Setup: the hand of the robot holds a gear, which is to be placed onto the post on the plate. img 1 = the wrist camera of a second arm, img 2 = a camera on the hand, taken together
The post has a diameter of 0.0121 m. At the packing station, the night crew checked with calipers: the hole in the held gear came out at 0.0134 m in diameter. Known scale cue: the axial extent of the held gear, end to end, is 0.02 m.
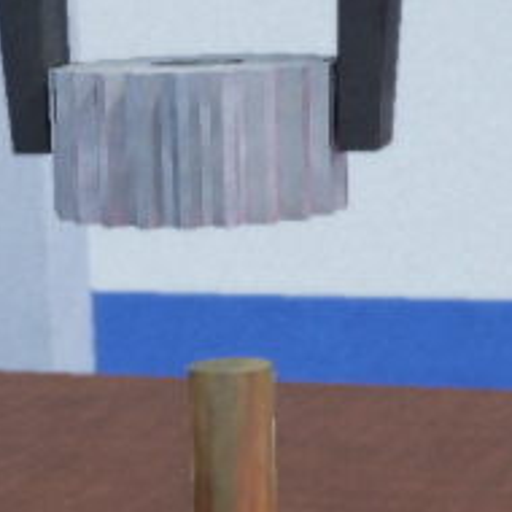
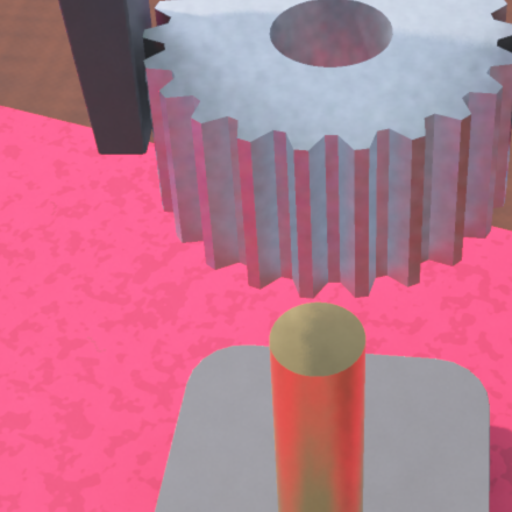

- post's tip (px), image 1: (230, 365)
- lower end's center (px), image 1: (201, 209)
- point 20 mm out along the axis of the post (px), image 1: (225, 225)
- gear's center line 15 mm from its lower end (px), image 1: (198, 100)
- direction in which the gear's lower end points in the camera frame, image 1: [0.04, 0.97, 0.24]
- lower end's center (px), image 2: (333, 172)
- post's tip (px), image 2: (317, 338)
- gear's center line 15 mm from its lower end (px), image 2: (332, 69)
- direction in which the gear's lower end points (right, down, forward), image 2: [0.00, 0.81, 0.58]
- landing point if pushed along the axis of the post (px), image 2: (334, 306)
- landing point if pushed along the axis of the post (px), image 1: (206, 372)

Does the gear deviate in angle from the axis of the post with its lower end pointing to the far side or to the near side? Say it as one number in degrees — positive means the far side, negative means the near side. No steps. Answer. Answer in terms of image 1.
1

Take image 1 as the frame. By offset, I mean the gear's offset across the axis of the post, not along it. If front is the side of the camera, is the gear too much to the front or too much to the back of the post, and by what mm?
Too much to the front, 4.7 mm.

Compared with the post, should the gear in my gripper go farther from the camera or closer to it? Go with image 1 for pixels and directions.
It should go farther from the camera.

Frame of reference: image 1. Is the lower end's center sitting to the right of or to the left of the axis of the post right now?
left

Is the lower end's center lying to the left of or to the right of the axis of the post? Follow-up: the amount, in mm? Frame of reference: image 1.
3.3 mm left

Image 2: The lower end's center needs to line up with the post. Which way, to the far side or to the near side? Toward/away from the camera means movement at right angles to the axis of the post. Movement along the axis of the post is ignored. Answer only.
near side
